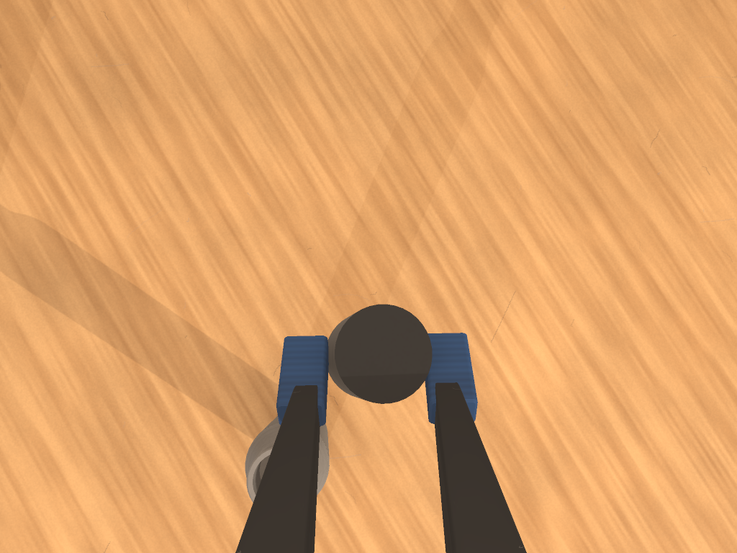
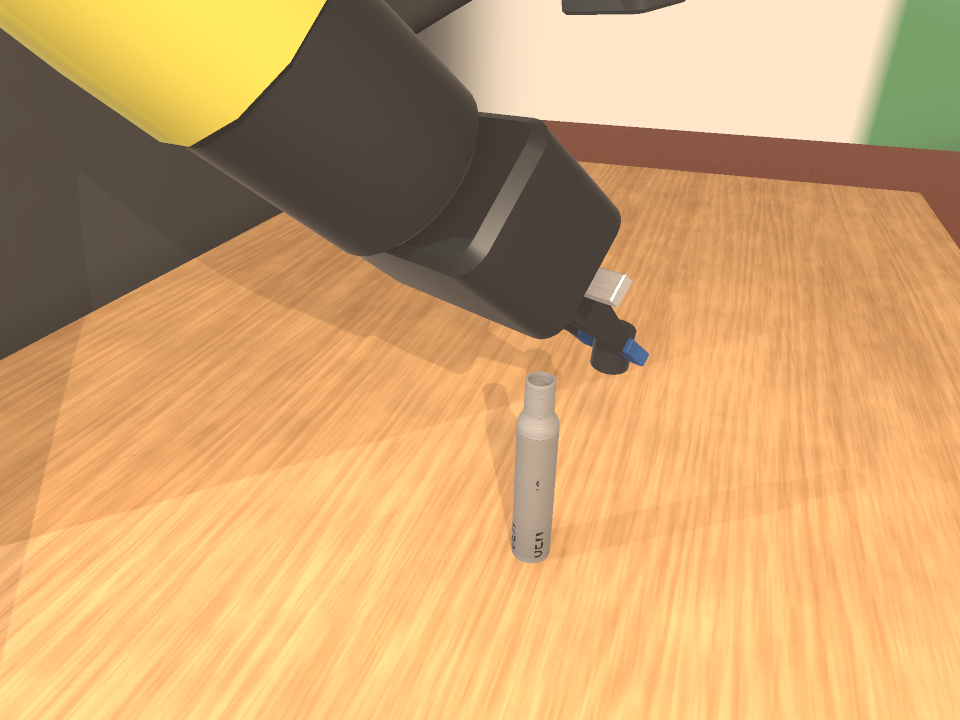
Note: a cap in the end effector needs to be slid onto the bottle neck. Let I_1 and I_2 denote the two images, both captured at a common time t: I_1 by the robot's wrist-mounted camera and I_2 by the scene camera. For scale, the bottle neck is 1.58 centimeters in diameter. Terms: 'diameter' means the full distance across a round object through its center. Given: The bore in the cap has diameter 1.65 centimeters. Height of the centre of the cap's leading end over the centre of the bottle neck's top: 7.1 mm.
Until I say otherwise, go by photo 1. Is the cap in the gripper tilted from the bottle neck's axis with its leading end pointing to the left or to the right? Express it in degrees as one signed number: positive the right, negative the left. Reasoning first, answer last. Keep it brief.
Leading end at (367, 355)
20 mm back along its center line: (383, 353)
If it were straight, that would be at (374, 353)
The difference has a component of 8.8 px to the right
At about 5.06 px/mm, that's 8.8 / 5.06 = 1.7 mm
Its tail end leans asin(1.7 / 20) = 5° that way, so its leading end points to the left
Final answer: -5
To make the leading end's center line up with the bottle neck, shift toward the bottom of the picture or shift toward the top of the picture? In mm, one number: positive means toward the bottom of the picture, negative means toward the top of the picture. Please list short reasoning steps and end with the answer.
Leading end at (367, 355), bottle neck at (281, 481)
Gap along the axis ≈ 7.1 mm
Pushed straight on, it lands at (366, 355)
Its miss has a component of 124.9 px toward the top of the picture
Scale that way ≈ 4.39 px/mm
Offset = 124.9 / 4.39 = 28.5 mm
Final answer: +28.5
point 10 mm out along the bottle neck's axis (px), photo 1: (278, 488)
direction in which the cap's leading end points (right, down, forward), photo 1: [-0.15, 0.12, 0.98]
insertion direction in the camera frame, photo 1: [-0.06, 0.13, 0.99]
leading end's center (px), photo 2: (609, 364)
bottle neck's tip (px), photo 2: (540, 379)
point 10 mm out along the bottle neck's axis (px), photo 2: (541, 361)
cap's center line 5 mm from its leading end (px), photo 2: (610, 355)
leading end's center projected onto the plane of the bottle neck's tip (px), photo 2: (607, 376)
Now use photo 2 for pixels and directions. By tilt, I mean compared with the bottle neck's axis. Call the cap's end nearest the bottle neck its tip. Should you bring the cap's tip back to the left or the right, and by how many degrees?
The right, 4°
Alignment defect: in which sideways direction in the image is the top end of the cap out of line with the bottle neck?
Right
